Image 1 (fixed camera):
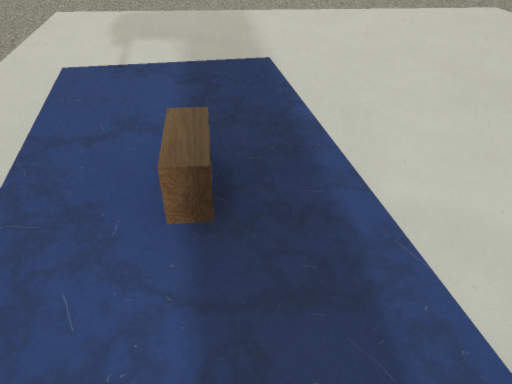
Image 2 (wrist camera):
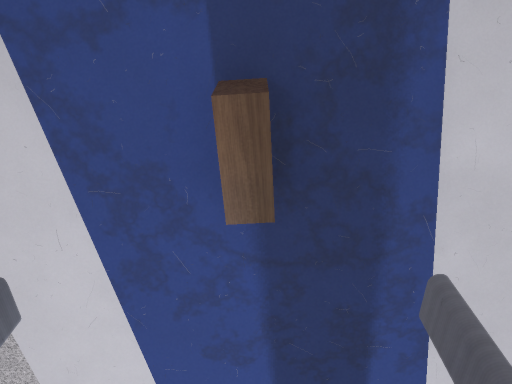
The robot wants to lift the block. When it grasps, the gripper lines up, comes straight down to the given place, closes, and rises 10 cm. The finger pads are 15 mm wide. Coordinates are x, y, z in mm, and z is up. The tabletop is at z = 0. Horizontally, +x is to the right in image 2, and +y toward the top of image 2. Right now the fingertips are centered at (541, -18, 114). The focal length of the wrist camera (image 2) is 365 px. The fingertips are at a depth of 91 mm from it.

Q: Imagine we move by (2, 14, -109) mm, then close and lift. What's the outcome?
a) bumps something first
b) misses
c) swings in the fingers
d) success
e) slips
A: d

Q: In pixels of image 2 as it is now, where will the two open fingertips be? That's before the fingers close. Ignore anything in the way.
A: (140, 121) and (342, 119)

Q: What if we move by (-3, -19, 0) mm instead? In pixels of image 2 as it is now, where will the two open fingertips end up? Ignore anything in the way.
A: (25, 350) and (393, 348)

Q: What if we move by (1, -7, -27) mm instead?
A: (74, 254) and (384, 252)

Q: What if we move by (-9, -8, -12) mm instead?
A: (20, 290) and (368, 288)

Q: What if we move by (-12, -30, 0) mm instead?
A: (6, 375) and (357, 374)
